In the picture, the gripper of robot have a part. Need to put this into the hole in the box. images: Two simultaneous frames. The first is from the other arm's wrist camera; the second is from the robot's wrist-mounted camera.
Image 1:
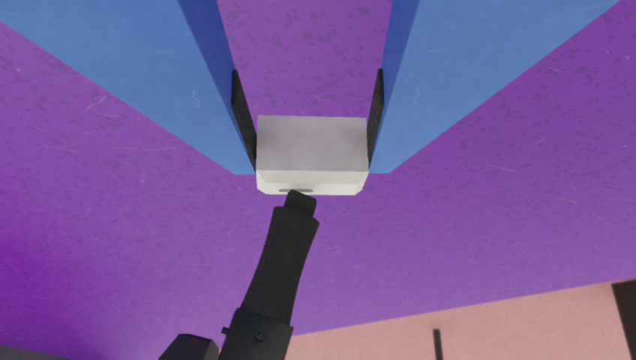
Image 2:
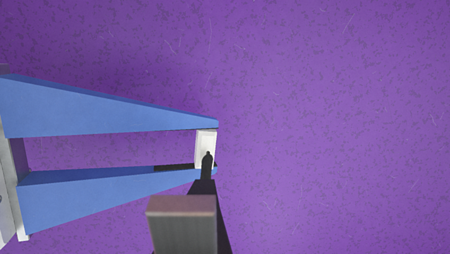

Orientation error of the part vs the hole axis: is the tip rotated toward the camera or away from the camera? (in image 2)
Toward
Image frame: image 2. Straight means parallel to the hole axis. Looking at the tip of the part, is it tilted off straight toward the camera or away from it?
Toward
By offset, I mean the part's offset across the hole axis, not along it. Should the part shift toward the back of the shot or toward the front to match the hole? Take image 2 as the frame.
Toward the back
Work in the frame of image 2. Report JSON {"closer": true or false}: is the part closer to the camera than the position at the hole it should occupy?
{"closer": true}
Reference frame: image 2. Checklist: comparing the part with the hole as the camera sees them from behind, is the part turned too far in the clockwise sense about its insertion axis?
Yes
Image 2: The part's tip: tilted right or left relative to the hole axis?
Right
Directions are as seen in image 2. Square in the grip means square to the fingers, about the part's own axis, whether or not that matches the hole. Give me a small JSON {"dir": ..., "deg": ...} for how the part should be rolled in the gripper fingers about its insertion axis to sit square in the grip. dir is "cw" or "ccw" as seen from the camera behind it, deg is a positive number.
{"dir": "ccw", "deg": 19}
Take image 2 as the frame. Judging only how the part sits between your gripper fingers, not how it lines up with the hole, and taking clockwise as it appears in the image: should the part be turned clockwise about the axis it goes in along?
No
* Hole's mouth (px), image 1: [296, 190]
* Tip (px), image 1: [303, 194]
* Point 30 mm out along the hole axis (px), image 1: [296, 320]
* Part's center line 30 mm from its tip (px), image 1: [264, 316]
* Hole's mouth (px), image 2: [207, 156]
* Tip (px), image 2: [207, 155]
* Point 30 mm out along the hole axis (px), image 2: [213, 178]
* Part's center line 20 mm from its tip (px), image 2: [205, 176]
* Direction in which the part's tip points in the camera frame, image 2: [0.00, -0.51, 0.86]
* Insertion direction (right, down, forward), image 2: [-0.17, -0.27, 0.95]
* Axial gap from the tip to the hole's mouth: 1.1 mm
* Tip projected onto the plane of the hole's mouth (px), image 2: [207, 154]
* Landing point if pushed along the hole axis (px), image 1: [303, 190]
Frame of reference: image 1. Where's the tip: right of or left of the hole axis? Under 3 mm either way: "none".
none
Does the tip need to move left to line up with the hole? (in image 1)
Yes
